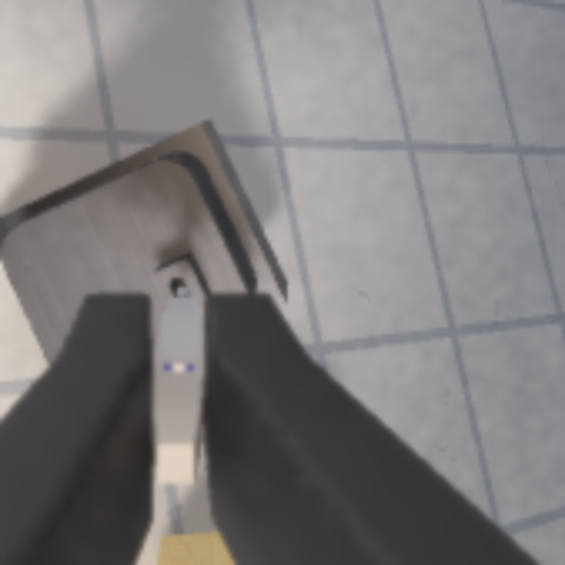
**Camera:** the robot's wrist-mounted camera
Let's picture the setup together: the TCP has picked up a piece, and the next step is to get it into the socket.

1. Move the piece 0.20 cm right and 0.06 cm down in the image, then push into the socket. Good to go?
Not yet. That move goes the wrong way. Swing the piece's tail end 5.2° left and 3.0° up in the image, pivoting on its tip. Twist it 25.6° counterclockwise, as seen from its tail end. Move the piece 0.20 cm left and 0.06 cm down in the image. Then slide it straight in.
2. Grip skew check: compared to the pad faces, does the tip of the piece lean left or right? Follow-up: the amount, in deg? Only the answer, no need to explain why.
2.5° right
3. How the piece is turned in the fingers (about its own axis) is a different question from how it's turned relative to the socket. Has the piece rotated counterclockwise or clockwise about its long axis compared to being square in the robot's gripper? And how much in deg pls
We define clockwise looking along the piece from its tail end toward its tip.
Unclear from this view: somewhere between 8.0° clockwise and 27.0° counterclockwise. I'd look again from closer, or from another side.
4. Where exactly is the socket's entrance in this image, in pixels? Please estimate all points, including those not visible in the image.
[179, 289]
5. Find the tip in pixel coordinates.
[183, 297]
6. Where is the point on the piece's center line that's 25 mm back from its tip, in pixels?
[181, 338]
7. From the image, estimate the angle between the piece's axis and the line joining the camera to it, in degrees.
13.2
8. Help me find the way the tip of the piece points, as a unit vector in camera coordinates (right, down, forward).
[0.03, -0.11, 0.99]
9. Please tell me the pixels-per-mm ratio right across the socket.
5.7
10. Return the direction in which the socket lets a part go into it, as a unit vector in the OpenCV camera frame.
[0.12, -0.05, 0.99]
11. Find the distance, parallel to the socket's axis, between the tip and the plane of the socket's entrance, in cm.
Unclear when looking along the axis: probably 0.60 to 2.70 cm. A look from the side would help.
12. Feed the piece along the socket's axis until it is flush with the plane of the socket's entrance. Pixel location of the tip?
[190, 285]
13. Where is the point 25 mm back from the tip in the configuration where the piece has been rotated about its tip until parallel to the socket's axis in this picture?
[165, 328]
